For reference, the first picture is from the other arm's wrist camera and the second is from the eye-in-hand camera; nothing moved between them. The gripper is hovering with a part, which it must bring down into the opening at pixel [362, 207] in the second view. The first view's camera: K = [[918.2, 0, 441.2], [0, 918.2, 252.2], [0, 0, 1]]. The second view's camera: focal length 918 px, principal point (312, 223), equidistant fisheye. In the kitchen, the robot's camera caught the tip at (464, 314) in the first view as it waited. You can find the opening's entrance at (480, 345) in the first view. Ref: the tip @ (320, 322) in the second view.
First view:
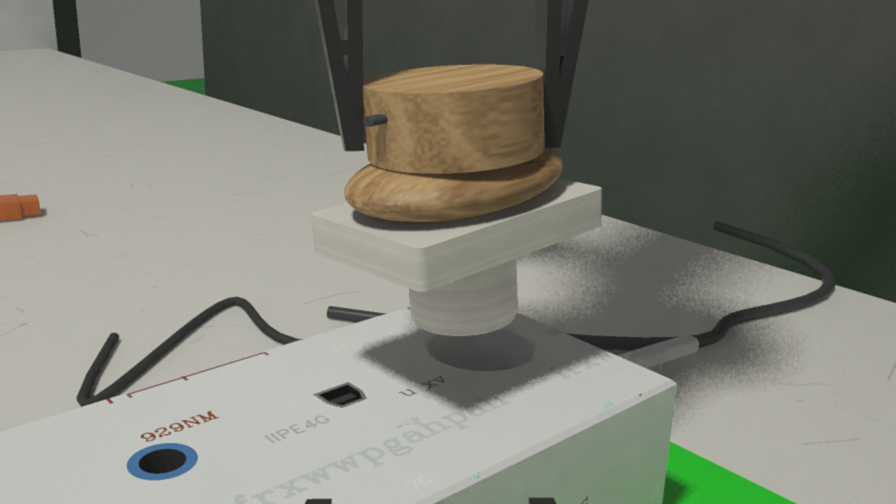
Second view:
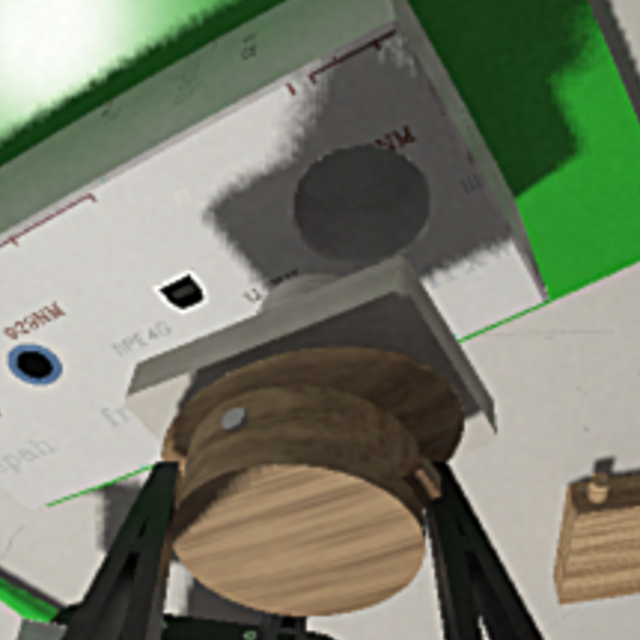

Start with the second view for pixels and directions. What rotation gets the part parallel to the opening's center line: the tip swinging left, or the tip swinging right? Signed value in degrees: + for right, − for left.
-4.7
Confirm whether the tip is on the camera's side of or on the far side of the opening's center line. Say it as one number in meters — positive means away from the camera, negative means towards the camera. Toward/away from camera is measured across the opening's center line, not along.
+0.0164
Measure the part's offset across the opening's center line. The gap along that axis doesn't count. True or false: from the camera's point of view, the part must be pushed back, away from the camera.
False
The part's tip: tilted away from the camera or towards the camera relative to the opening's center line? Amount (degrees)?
1.6 degrees away
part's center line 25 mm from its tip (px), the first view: (459, 217)
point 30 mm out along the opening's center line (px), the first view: (485, 240)
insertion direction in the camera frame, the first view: [-0.03, 0.94, 0.33]
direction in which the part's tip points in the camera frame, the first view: [0.06, 0.94, 0.33]
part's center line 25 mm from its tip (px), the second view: (311, 406)
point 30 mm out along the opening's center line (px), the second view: (371, 297)
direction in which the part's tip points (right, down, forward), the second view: [0.07, -0.54, 0.84]
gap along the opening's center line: 0.0168 m
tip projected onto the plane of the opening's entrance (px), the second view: (319, 272)
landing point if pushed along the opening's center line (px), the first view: (462, 376)
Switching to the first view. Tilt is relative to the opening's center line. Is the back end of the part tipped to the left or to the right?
left
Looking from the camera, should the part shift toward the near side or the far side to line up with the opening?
Far side
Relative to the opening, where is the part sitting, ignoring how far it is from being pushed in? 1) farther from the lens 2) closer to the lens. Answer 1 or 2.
2
